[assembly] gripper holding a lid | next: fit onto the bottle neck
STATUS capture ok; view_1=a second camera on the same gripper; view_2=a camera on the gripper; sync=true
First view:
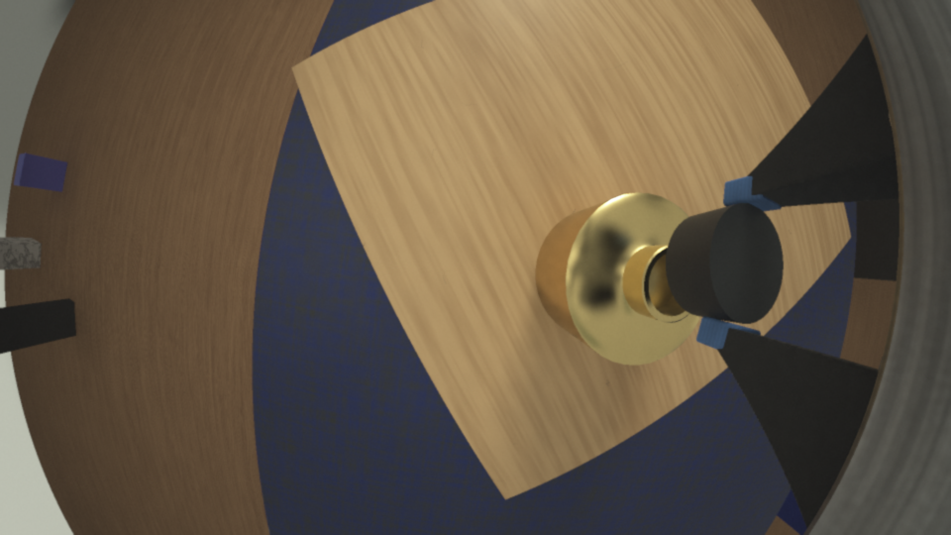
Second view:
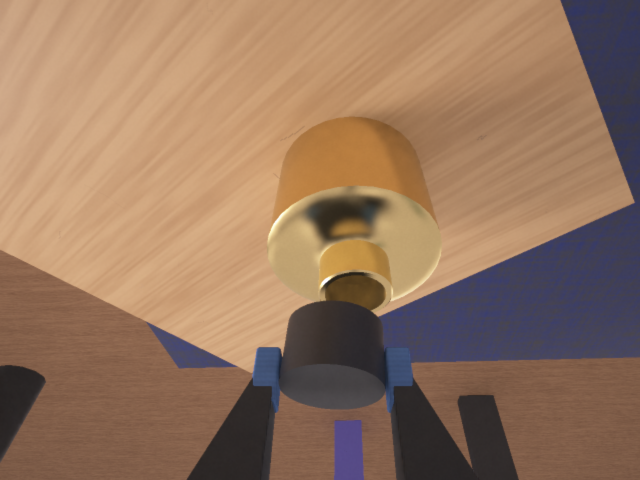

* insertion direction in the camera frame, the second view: [0.01, -0.69, 0.73]
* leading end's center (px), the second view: (335, 327)
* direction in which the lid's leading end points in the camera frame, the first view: [-0.03, 0.02, 1.00]
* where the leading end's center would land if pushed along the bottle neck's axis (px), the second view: (335, 294)
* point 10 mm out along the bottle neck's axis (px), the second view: (356, 317)

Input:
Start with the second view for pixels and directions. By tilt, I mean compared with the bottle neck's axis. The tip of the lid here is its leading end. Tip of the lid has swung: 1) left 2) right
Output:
2

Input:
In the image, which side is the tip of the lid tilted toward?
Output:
Right
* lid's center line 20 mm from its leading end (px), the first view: (745, 263)
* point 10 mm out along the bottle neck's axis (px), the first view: (690, 286)
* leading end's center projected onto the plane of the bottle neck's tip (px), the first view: (679, 264)
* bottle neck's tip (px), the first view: (674, 284)
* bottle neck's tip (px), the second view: (355, 295)

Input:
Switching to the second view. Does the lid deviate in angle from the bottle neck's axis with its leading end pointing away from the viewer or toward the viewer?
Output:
toward

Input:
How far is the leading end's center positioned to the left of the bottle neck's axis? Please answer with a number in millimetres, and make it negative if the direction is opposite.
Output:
8

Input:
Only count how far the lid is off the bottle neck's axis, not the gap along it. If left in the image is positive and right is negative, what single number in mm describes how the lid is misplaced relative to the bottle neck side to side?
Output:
+8 mm
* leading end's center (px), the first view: (704, 265)
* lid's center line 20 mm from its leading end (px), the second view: (331, 382)

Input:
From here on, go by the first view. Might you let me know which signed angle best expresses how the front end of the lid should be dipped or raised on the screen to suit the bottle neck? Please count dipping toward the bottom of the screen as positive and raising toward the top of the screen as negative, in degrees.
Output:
-3°

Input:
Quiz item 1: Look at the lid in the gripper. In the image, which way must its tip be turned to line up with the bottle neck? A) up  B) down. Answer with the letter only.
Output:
A
